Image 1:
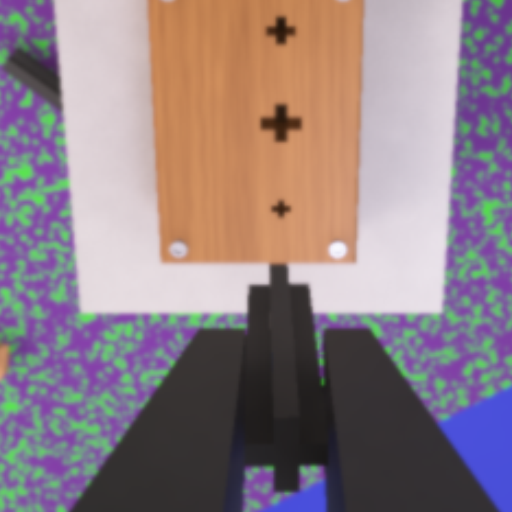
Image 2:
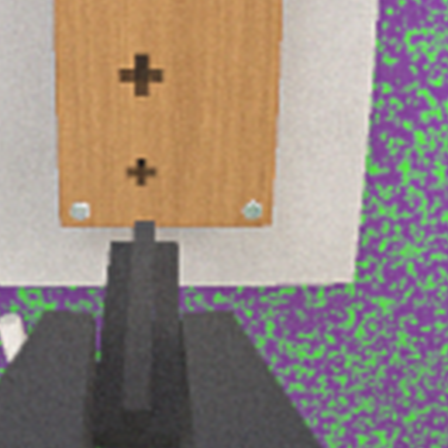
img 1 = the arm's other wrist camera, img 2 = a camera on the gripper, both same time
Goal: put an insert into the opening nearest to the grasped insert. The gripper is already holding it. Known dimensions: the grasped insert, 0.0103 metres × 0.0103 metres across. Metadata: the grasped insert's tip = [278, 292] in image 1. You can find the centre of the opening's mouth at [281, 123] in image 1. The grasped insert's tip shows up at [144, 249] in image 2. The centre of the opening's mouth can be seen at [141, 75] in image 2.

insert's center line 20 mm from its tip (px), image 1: [281, 357]

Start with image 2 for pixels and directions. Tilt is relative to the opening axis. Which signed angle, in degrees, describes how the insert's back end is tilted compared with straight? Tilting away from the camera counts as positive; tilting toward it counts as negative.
+4.9°

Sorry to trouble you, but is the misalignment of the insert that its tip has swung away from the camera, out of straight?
No
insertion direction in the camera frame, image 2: [0.00, -0.27, 0.96]
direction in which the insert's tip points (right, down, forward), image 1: [-0.03, -0.23, 0.97]
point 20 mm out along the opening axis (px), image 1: [280, 152]
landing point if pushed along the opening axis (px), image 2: [141, 85]
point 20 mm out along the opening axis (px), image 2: [142, 101]
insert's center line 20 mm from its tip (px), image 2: [140, 329]

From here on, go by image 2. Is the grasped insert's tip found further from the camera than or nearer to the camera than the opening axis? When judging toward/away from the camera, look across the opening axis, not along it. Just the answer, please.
further

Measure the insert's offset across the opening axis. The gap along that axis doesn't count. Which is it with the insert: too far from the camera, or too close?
Too far from the camera, 2.5 mm.
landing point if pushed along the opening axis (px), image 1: [280, 114]

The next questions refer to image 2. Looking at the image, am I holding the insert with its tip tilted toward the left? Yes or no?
No

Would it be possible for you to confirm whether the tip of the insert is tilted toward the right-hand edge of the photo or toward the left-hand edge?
It is tilted toward the right-hand edge.

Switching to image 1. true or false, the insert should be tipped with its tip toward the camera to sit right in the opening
true

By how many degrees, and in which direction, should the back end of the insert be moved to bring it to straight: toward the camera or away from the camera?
4.9°, away from the camera
